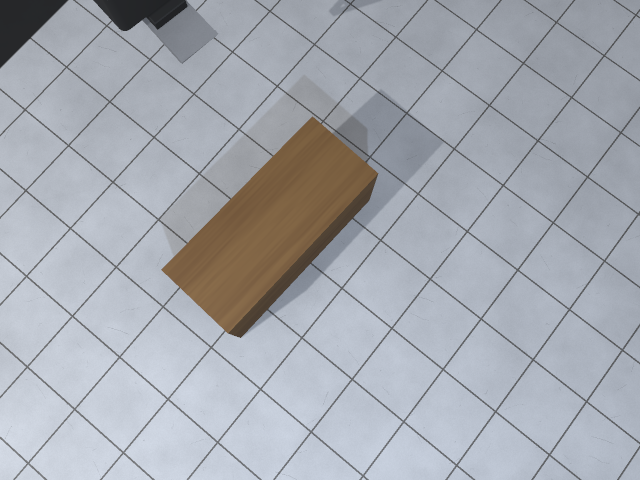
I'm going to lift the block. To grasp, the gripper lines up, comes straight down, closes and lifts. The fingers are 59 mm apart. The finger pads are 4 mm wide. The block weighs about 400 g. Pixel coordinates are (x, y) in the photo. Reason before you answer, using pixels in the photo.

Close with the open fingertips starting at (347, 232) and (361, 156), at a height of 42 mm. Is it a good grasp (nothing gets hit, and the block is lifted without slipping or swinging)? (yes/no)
Way in: clear.
The fingers overlap it by 29 mm from their tips.
They meet a corner or a slope.
That's too steep for friction to hold.
Answer: no
